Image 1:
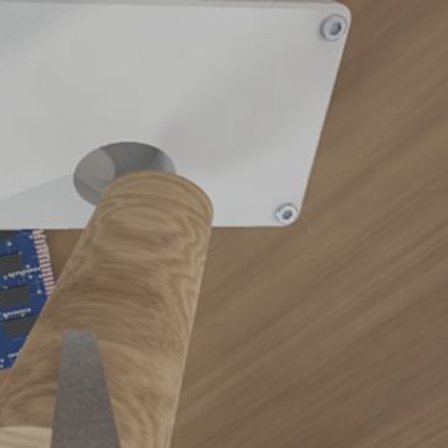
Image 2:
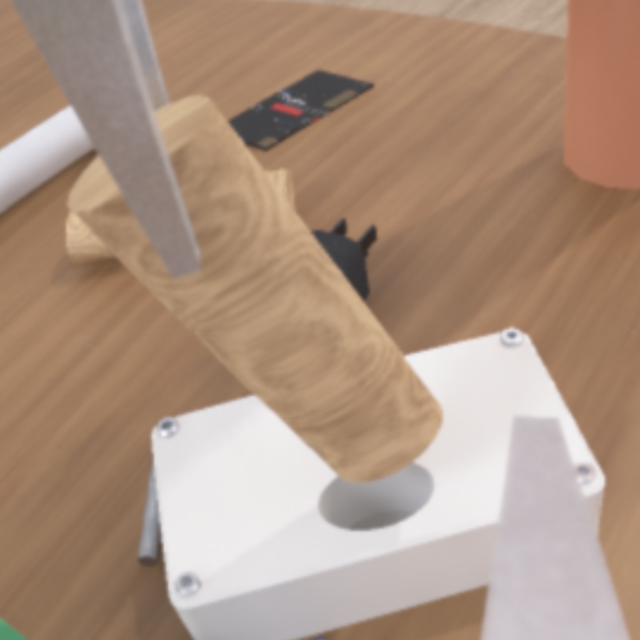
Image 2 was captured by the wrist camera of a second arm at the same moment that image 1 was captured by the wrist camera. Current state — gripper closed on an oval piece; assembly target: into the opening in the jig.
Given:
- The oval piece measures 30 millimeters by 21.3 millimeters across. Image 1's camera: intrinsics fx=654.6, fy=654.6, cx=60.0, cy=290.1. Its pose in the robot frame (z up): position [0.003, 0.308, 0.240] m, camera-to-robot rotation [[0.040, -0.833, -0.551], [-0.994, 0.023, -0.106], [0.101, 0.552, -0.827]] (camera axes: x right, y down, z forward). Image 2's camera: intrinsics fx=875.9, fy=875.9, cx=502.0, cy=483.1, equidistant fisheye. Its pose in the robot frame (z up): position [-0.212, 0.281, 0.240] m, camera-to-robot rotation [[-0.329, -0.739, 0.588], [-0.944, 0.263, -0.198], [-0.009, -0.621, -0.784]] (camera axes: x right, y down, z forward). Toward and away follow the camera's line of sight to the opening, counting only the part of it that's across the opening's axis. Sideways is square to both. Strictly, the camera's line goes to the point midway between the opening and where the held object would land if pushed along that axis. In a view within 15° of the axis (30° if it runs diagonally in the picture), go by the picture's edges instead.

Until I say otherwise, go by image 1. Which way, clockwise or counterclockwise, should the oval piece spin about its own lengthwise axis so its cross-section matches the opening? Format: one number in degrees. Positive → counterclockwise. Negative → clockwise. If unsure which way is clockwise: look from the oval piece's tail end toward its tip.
0

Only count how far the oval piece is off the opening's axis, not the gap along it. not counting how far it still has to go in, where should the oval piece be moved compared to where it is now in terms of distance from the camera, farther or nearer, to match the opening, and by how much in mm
nearer, 2.5 mm

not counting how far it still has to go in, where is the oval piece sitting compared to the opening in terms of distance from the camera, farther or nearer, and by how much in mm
farther, 2.5 mm

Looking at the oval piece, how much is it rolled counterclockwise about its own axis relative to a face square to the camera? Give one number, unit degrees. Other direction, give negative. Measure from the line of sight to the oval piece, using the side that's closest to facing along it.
+11

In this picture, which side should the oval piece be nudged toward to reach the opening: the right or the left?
It should be nudged toward the left.

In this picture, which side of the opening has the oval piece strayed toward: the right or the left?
It has strayed toward the right.

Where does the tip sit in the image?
(156, 207)

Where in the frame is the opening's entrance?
(124, 177)

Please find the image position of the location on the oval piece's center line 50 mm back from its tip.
(119, 314)

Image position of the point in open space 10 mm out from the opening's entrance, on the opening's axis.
(131, 191)

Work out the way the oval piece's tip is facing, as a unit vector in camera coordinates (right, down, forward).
[0.27, -0.54, 0.80]

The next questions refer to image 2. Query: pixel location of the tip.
(386, 437)

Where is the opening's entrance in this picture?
(376, 494)

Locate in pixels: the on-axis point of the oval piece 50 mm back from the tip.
(273, 309)

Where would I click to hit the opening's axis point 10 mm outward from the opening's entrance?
(371, 469)

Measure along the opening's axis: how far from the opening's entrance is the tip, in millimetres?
19.7 mm

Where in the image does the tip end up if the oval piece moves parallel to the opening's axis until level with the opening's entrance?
(395, 489)

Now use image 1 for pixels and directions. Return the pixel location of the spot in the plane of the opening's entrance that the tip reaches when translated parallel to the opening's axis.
(141, 177)
